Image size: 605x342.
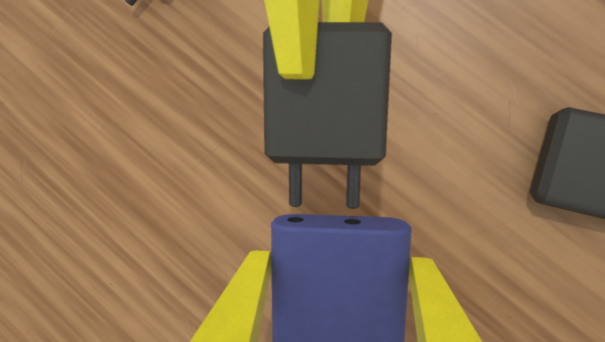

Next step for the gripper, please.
It's lined up and straight, so guide it straight in.
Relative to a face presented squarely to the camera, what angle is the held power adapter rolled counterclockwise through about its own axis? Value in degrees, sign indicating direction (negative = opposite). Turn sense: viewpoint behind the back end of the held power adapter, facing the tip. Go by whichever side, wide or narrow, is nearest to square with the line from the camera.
-2
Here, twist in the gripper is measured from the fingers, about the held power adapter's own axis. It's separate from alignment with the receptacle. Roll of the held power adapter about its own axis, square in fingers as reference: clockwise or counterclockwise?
counterclockwise
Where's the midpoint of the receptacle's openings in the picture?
(323, 220)
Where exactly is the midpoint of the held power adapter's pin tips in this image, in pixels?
(323, 206)
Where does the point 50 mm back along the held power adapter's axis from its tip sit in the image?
(326, 49)
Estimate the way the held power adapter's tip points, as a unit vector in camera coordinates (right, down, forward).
[-0.01, 0.97, 0.23]
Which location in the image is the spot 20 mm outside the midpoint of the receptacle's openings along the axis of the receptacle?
(324, 162)
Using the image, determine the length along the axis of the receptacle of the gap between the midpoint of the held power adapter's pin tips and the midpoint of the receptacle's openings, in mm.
5.0 mm
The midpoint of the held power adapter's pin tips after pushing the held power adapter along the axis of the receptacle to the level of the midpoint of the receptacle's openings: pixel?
(323, 220)
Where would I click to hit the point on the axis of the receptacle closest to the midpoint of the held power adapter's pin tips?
(324, 206)
